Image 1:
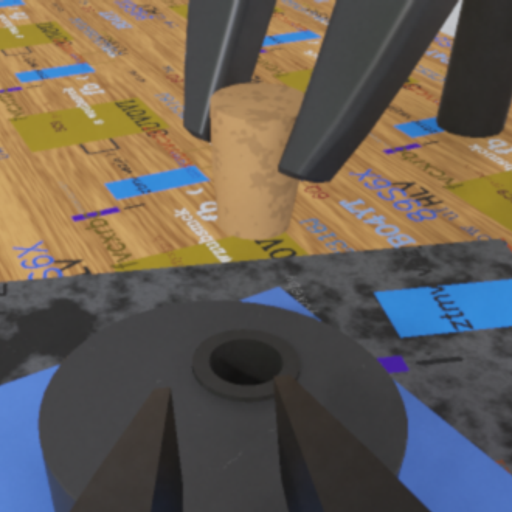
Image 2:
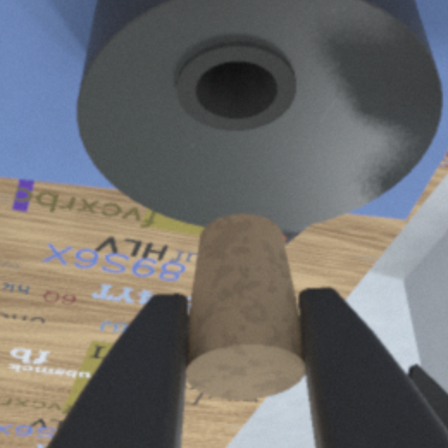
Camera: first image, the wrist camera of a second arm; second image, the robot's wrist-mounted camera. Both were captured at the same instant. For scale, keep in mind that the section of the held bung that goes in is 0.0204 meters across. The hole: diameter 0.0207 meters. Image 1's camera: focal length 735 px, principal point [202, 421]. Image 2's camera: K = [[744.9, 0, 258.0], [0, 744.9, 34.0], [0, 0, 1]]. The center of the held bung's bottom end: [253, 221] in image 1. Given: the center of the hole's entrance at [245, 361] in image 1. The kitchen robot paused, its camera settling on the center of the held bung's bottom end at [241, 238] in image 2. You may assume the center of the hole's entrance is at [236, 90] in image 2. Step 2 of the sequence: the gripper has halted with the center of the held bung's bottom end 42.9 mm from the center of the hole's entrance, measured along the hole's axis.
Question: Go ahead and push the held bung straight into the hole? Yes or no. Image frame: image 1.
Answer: Yes. It's lined up and straight, so slide it straight in.
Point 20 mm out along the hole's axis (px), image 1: [249, 301]
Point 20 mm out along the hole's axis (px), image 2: [238, 152]
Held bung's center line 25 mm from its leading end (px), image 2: [245, 357]
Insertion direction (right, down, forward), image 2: [-0.04, -0.66, 0.75]
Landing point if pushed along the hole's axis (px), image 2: [236, 90]
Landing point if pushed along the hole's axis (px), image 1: [245, 361]
